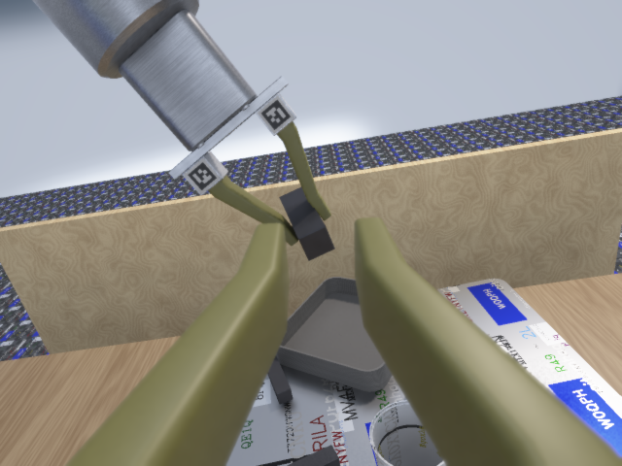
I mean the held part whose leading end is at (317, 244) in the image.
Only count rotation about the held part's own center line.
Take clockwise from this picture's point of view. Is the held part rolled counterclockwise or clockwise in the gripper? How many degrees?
clockwise, 16 deg
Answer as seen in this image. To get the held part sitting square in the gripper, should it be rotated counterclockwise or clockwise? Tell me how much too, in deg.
counterclockwise, 16 deg
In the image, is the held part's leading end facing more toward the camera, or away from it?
toward
